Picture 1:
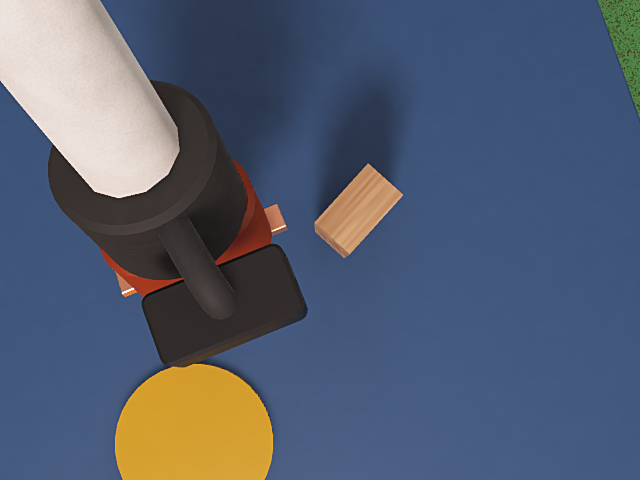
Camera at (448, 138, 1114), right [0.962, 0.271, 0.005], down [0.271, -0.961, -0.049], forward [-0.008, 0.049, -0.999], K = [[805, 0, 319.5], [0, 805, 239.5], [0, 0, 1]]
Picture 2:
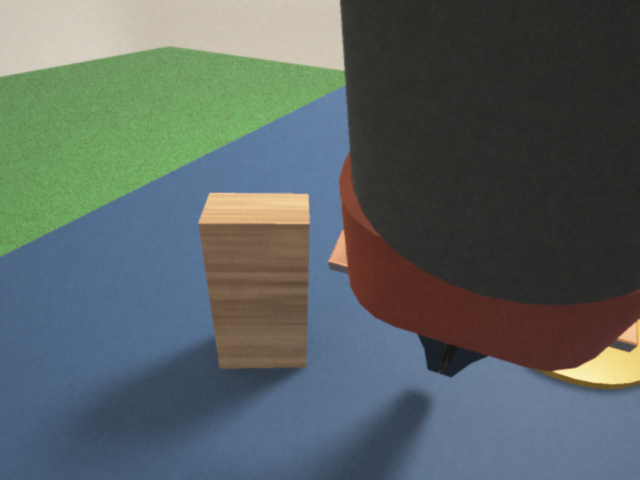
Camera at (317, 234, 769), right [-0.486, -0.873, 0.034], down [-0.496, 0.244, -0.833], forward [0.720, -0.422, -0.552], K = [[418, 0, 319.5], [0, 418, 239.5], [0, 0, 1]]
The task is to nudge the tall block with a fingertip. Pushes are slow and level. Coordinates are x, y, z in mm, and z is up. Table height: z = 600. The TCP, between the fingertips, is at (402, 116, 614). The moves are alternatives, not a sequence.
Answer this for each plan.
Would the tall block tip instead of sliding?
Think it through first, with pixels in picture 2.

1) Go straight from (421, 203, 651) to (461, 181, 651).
Center of mass: (261, 286)
Path: (245, 346) to (258, 271)
The push is 51 mm up, and the edge of the base is 13 mm past the center of mass.
Tipping takes table friction over about 0.3, and most tables have more.
Answer: Yes

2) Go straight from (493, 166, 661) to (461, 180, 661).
Center of mass: (261, 286)
Path: (261, 213) to (259, 252)
The push is 61 mm up, and the edge of the base is 13 mm past the center of mass.
Tipping takes table friction over about 0.2, and most tables have more.
Answer: Yes
